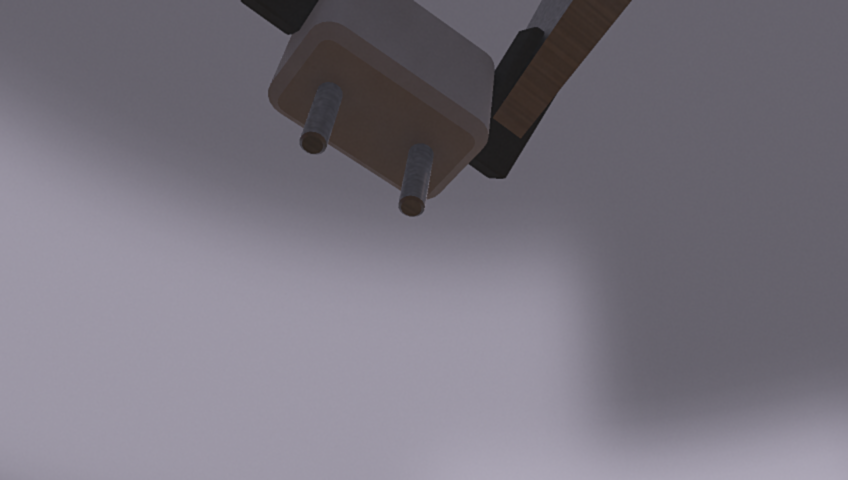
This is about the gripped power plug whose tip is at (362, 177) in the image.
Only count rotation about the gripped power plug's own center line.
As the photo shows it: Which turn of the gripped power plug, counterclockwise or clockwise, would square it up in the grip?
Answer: clockwise
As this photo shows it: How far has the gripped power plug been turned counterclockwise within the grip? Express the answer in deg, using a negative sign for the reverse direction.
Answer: 2
